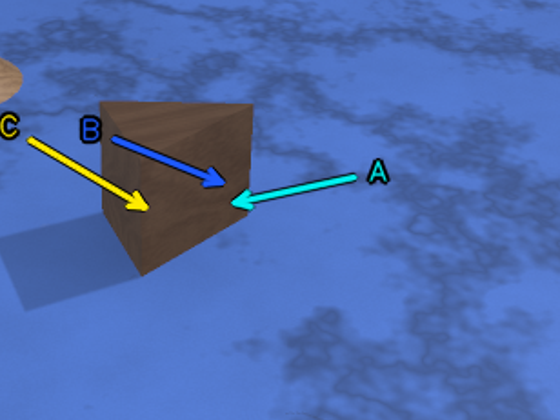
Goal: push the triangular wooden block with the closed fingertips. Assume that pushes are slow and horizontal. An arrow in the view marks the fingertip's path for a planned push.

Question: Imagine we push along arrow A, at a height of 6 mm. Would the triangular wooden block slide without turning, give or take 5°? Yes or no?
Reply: Yes
